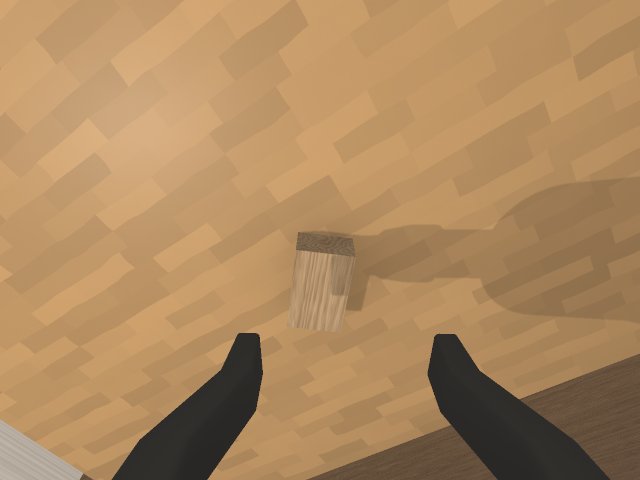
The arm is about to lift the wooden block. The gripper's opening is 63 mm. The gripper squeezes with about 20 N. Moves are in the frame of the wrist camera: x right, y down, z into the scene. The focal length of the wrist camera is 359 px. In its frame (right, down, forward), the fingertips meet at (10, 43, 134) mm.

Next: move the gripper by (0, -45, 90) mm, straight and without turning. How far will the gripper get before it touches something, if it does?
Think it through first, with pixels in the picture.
Path of the gripper's tip: (346, 355) to (335, 236)
Height above the table: 74 mm to -27 mm
After 74 mm, a finger hits the table at (395, 243).
Answer: About 74 mm
